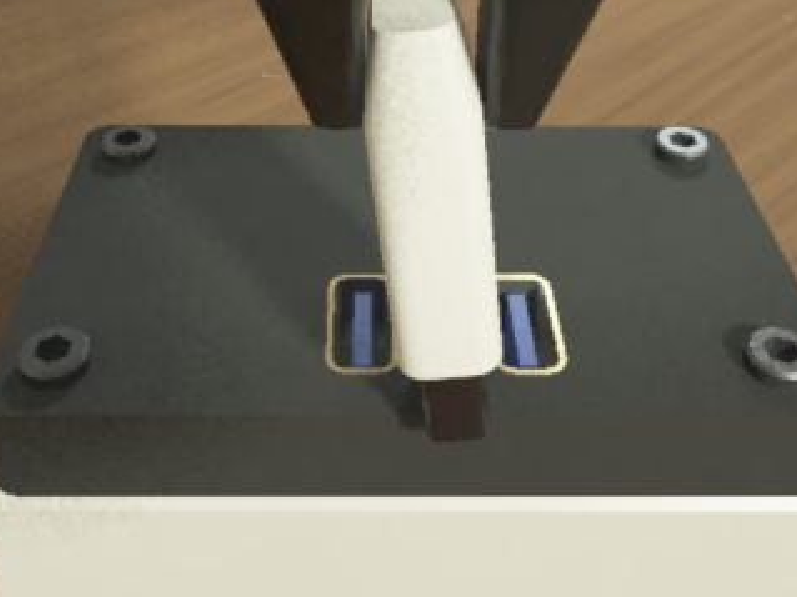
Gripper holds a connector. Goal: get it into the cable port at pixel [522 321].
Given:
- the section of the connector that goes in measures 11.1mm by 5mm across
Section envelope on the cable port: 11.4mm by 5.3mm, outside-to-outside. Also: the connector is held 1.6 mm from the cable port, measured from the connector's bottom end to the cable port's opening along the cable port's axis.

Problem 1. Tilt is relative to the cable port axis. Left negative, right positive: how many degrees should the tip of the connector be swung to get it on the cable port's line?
-7°

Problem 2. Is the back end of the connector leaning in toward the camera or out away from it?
toward

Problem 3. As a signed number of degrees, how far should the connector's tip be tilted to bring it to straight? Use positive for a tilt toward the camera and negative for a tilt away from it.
+2°

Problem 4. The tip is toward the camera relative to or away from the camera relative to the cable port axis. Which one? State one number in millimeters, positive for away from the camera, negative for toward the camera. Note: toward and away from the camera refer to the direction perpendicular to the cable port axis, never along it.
-10.3

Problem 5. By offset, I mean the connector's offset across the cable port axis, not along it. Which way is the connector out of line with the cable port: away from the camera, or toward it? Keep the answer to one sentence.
It is out of line toward the camera.

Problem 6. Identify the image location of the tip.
(453, 387)

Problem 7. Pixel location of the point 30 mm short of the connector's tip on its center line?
(418, 68)

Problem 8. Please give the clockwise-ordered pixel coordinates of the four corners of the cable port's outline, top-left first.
(486, 278), (542, 278), (562, 369), (500, 369)

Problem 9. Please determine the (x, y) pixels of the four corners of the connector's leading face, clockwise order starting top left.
(420, 340), (478, 334), (491, 440), (426, 446)

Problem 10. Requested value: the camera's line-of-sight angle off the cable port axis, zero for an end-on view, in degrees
48°

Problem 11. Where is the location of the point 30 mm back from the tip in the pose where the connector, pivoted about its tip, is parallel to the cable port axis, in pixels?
(472, 64)

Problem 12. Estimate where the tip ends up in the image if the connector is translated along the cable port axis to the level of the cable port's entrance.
(453, 402)
